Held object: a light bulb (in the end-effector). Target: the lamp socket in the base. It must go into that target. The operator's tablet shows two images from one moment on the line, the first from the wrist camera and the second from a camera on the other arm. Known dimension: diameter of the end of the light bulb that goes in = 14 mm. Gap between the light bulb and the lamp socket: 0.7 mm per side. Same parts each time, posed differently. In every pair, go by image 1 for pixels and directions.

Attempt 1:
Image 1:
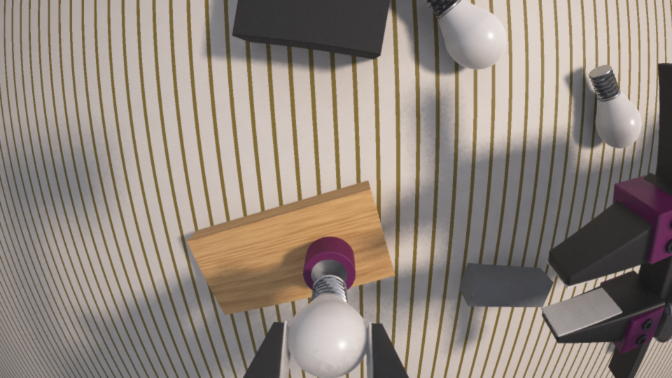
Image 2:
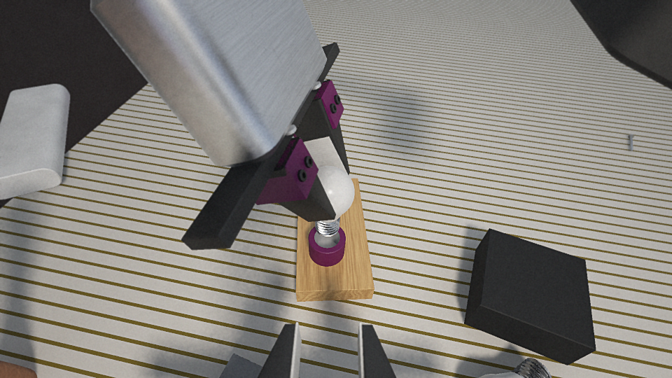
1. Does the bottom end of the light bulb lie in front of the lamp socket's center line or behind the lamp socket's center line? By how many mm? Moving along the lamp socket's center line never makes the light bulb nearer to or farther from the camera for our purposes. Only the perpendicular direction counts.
0.0 mm
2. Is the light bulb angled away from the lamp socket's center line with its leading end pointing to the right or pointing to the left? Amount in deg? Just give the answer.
0°
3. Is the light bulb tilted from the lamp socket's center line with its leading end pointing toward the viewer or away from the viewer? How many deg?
0°
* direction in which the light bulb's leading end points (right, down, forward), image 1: [0.01, -0.31, 0.95]

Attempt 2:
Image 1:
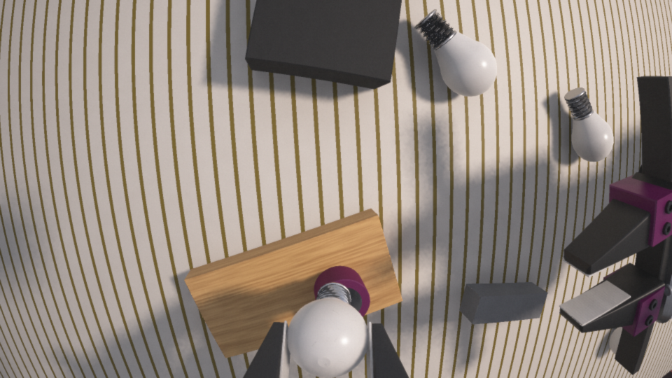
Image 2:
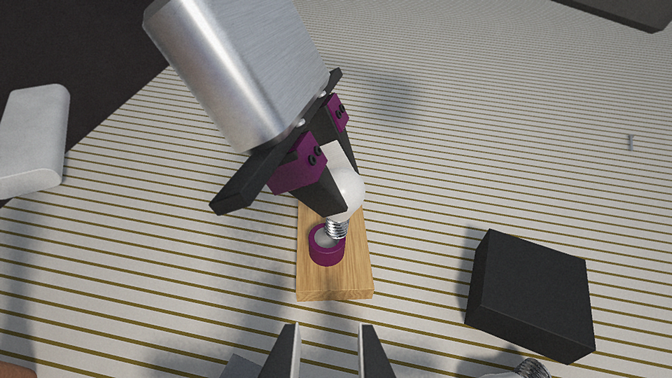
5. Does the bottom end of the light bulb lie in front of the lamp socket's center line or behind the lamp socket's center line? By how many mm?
in front, 5.4 mm
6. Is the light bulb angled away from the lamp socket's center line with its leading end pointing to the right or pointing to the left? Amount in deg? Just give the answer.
right, 11°
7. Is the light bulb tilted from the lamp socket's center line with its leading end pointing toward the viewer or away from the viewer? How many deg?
away, 3°
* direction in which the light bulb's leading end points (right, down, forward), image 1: [0.06, -0.17, 0.98]

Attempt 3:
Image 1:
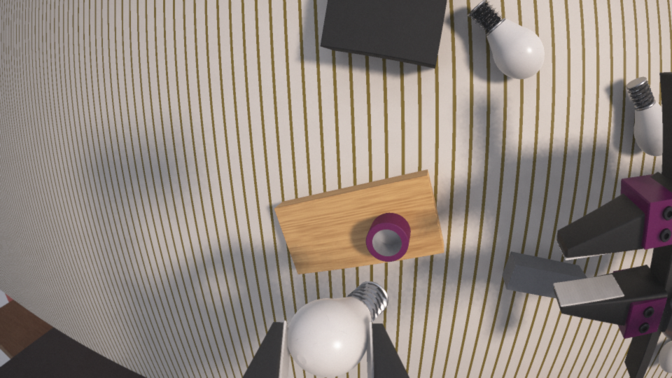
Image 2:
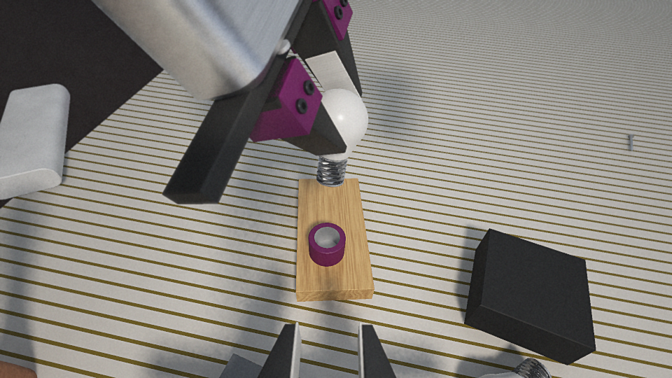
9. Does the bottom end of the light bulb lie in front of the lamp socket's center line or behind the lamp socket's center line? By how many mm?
in front, 1.3 mm
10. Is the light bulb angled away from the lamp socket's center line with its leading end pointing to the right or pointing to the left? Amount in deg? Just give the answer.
right, 20°
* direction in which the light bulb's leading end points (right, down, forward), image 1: [0.58, -0.24, 0.78]

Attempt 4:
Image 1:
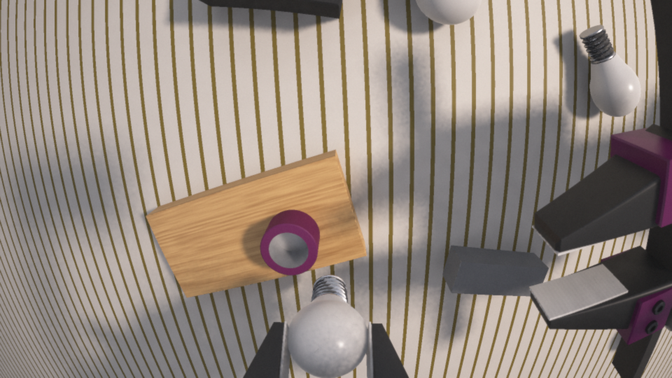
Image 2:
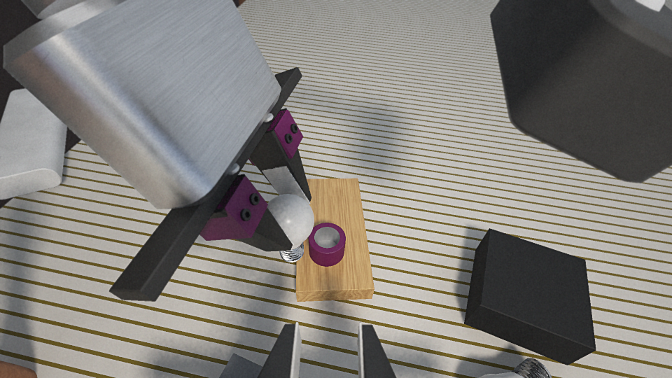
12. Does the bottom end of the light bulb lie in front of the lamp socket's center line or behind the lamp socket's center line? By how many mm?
behind, 13.8 mm
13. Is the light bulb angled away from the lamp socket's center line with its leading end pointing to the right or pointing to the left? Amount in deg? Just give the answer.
0°
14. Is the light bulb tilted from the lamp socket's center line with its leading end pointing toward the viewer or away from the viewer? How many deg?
0°
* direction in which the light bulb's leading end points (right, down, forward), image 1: [0.01, -0.31, 0.95]
